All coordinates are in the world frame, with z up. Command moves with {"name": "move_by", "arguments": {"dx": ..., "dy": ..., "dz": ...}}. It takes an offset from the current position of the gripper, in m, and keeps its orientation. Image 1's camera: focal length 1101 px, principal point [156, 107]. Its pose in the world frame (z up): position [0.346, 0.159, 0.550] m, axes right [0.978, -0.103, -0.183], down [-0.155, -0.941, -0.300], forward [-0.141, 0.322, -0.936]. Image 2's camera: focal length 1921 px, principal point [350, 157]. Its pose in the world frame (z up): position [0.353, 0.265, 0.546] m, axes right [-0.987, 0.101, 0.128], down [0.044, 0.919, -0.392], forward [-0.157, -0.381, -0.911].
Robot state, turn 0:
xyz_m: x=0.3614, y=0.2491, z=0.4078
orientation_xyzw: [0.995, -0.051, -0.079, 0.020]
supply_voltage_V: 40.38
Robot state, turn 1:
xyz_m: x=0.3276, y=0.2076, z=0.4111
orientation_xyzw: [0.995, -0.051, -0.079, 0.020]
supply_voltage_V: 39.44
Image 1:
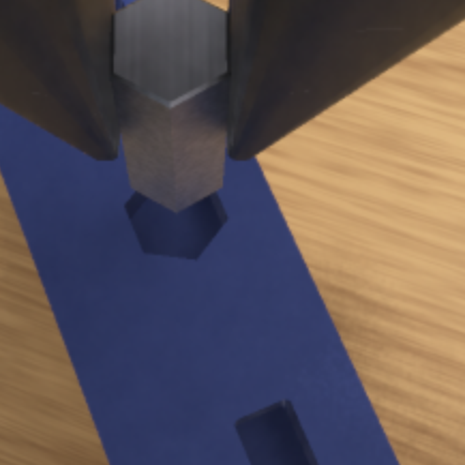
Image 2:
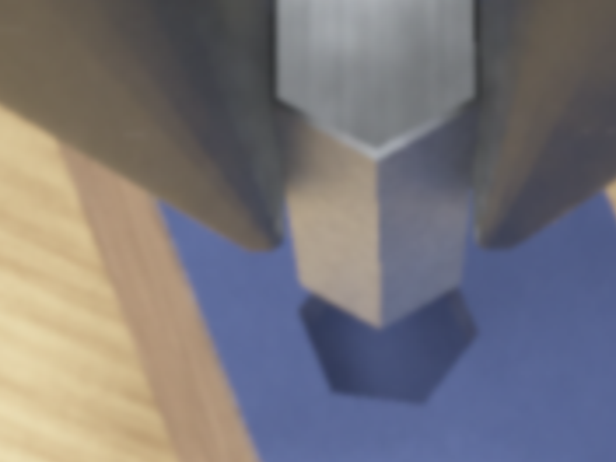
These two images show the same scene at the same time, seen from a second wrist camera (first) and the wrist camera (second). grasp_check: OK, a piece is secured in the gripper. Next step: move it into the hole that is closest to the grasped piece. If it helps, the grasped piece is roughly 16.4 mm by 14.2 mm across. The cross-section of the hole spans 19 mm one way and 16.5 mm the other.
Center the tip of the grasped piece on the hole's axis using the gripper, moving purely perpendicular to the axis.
{"name": "move_by", "arguments": {"dx": -0.0005, "dy": 0.0001, "dz": 0.0001}}
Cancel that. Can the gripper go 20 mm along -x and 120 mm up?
{"name": "move_by", "arguments": {"dx": -0.0200, "dy": 0.0000, "dz": 0.1200}}
